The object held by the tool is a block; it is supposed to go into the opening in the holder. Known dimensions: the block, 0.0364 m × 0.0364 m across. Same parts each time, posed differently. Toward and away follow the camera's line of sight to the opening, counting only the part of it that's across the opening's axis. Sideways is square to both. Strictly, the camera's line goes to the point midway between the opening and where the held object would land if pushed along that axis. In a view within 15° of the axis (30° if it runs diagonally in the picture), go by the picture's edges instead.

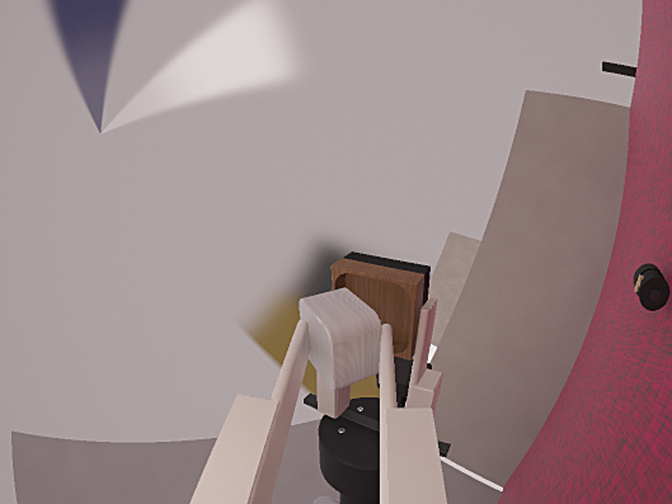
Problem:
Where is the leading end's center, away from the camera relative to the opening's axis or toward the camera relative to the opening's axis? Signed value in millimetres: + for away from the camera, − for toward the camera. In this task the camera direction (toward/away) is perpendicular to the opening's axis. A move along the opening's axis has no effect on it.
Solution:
-1.8
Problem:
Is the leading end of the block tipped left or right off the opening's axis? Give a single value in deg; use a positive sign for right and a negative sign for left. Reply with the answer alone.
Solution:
26
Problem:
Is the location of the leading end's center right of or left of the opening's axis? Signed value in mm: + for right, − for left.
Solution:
1.4
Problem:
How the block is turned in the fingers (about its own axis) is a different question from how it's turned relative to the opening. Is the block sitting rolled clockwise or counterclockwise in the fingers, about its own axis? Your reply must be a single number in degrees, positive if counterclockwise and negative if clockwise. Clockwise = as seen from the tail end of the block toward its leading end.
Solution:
2
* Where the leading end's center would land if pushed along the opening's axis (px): (374, 314)
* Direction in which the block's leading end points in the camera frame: [0.85, -0.14, 0.50]

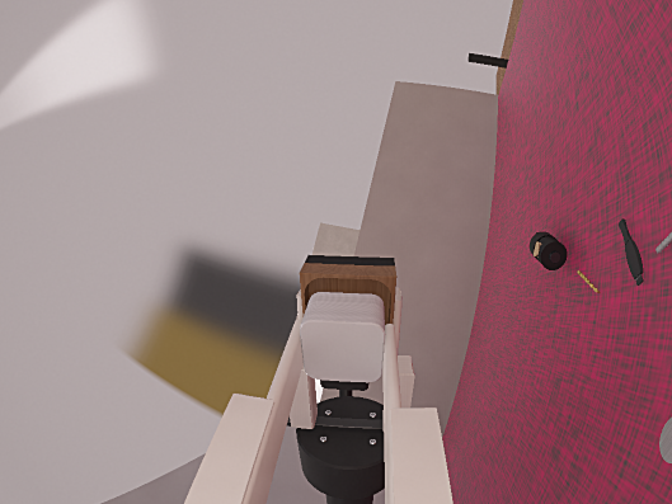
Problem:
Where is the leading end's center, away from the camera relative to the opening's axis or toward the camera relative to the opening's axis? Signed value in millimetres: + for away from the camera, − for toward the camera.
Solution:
0.0
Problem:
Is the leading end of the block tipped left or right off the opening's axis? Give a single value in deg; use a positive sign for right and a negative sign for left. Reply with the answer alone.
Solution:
0
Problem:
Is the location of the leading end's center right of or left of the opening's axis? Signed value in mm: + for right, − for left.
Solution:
0.0
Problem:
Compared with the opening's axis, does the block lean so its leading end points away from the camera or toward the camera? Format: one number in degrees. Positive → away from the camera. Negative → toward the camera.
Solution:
0
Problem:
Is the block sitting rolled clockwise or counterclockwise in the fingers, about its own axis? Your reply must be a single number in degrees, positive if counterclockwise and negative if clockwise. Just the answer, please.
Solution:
0
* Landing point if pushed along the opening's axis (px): (347, 315)
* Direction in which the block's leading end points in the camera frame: [0.03, -0.31, 0.95]

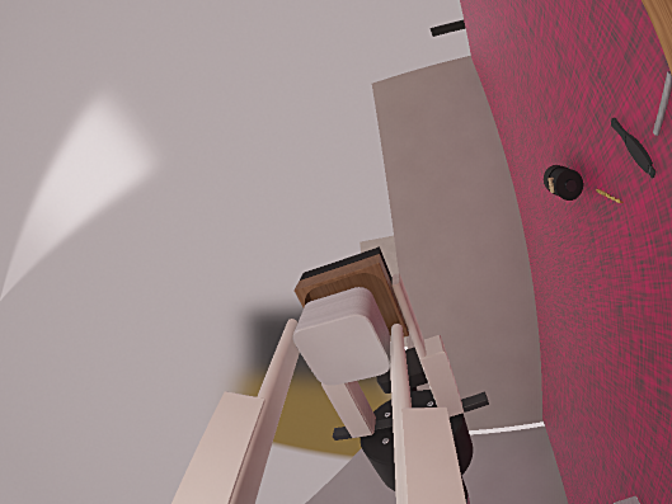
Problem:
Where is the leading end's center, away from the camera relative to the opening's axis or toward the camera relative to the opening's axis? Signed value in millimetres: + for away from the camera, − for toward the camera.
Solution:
-1.4
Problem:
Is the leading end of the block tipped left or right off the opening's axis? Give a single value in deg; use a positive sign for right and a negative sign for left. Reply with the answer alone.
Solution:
0
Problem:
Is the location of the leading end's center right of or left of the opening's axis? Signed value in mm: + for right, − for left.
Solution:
-2.3
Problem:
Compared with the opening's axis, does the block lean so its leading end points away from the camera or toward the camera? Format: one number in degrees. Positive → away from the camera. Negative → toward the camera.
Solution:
0
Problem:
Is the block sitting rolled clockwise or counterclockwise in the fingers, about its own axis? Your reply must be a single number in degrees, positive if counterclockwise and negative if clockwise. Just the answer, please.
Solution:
23
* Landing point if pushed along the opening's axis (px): (348, 312)
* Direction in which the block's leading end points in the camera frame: [0.04, -0.30, 0.95]

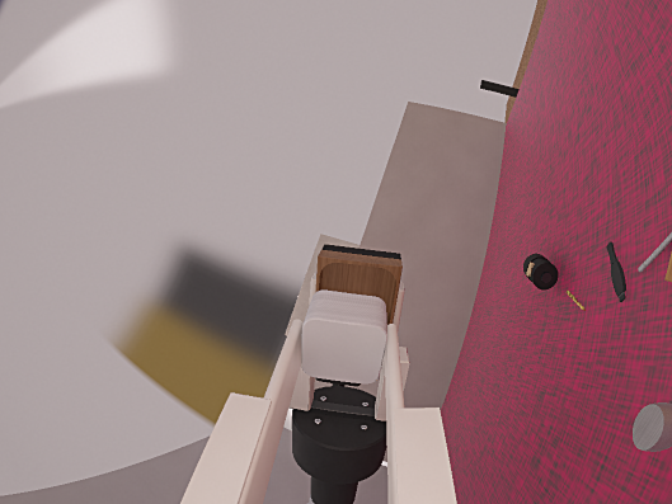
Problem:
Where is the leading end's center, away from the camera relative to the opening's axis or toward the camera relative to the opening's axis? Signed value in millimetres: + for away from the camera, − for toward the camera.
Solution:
-1.0
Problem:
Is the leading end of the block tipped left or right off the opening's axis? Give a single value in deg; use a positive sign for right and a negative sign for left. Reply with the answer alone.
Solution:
-2
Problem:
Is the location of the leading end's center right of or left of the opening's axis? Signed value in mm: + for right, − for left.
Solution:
-2.5
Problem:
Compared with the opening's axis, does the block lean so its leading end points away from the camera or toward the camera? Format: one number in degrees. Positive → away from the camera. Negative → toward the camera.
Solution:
-3
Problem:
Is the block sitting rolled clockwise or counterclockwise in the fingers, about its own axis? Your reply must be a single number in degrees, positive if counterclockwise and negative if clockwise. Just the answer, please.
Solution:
-6
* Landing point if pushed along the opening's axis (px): (351, 297)
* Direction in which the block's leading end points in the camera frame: [0.03, -0.31, 0.95]

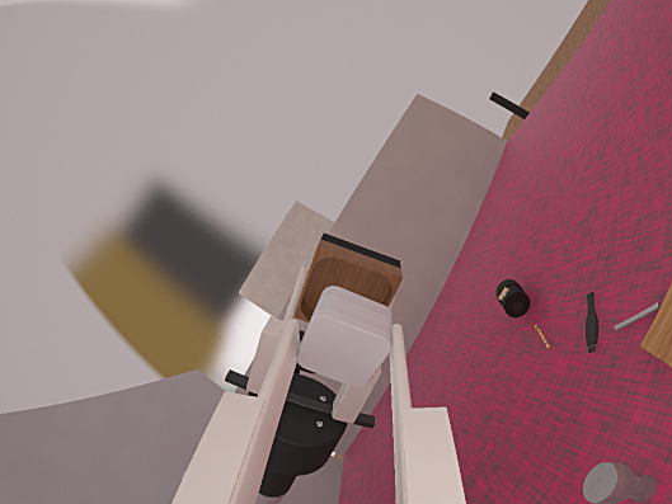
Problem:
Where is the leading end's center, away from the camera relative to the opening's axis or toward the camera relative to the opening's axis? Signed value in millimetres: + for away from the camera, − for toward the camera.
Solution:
2.0
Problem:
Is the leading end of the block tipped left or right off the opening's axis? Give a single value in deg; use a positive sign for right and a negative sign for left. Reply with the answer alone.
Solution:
4
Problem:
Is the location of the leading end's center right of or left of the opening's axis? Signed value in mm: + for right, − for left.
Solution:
3.6
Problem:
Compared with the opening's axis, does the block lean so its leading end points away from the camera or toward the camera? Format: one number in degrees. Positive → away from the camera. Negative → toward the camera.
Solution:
-3
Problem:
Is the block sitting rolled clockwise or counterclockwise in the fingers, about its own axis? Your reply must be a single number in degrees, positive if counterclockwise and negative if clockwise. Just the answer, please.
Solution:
-22
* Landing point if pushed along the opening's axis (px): (351, 303)
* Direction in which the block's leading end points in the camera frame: [0.10, -0.34, 0.93]

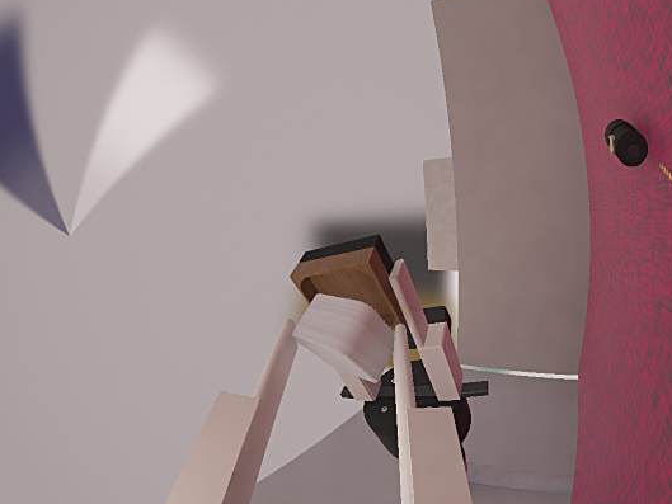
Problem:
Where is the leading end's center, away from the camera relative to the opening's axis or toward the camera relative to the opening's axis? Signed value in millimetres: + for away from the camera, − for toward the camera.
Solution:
-7.8
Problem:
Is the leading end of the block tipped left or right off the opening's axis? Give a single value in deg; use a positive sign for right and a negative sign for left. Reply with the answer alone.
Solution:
8
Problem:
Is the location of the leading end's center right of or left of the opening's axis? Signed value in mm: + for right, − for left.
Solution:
7.6
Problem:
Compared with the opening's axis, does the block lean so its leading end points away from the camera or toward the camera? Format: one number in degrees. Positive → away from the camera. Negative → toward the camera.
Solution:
-19
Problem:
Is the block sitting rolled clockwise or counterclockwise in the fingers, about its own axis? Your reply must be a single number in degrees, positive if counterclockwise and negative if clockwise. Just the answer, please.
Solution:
33
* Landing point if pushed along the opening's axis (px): (363, 300)
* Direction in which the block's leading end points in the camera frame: [0.45, -0.71, 0.55]

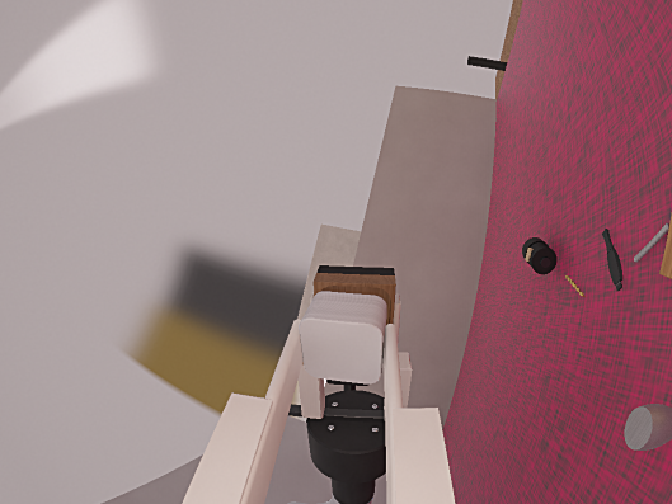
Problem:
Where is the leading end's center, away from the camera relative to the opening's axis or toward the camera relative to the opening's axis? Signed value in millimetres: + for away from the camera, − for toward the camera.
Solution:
-16.8
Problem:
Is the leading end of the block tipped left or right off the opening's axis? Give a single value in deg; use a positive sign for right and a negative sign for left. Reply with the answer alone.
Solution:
6
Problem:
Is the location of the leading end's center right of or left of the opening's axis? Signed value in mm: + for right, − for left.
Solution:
-1.9
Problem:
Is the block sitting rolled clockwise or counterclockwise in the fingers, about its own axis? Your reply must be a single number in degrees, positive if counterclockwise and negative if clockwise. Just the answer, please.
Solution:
1
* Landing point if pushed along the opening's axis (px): (353, 294)
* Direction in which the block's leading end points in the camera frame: [0.14, -0.31, 0.94]

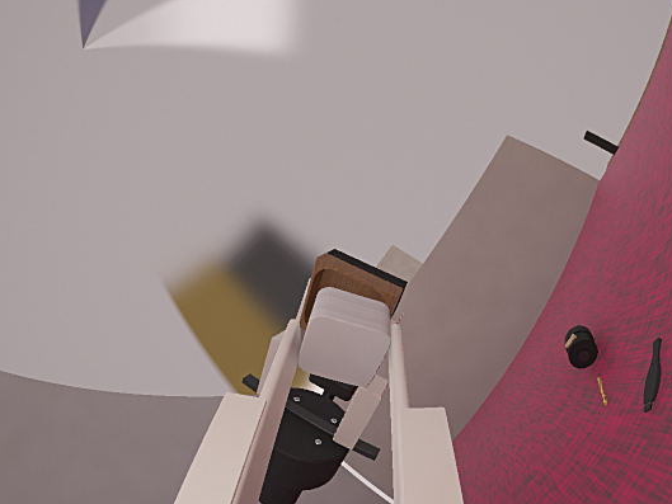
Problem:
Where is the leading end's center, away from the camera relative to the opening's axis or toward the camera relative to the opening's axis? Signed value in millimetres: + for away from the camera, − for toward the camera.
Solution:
-6.4
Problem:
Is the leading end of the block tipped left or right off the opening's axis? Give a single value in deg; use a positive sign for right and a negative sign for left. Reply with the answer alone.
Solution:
-20
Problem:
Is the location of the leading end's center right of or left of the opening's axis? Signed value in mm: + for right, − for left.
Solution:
4.9
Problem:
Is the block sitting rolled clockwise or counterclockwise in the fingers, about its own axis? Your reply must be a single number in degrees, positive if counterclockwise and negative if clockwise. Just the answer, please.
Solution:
-17
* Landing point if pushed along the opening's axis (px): (355, 313)
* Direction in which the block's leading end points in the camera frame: [0.03, -0.31, 0.95]
